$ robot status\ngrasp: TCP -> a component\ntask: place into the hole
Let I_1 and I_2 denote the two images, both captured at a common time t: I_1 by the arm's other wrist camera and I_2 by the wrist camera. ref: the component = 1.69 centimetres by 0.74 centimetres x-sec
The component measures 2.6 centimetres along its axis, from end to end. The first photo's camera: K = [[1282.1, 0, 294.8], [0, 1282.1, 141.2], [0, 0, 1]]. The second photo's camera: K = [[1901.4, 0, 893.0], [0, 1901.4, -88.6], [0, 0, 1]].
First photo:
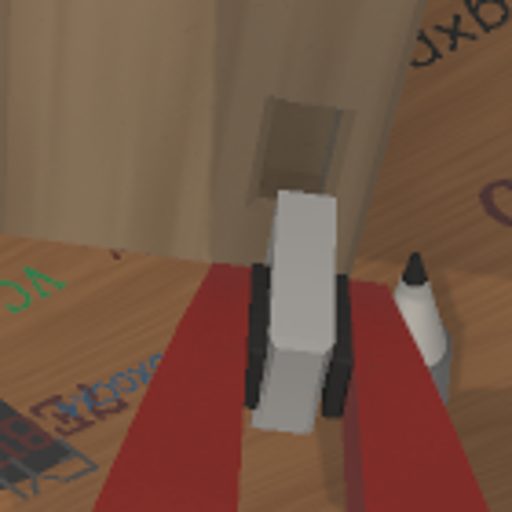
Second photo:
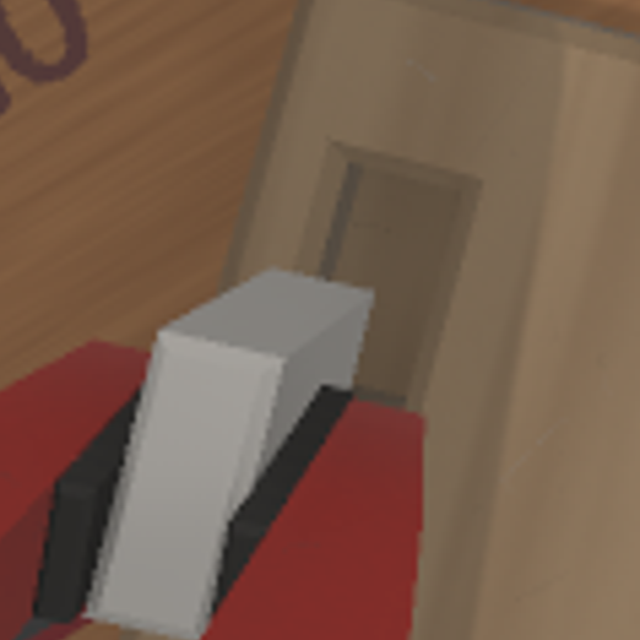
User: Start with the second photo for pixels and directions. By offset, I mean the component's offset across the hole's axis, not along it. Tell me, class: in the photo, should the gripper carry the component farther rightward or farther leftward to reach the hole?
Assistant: It should carry it farther rightward.

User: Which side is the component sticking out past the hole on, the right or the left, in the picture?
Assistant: left

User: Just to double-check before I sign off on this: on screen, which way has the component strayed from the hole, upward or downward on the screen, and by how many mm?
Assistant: Downward, 4.0 mm

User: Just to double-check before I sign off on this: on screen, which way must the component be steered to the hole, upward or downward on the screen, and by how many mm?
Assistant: Upward, 4.0 mm
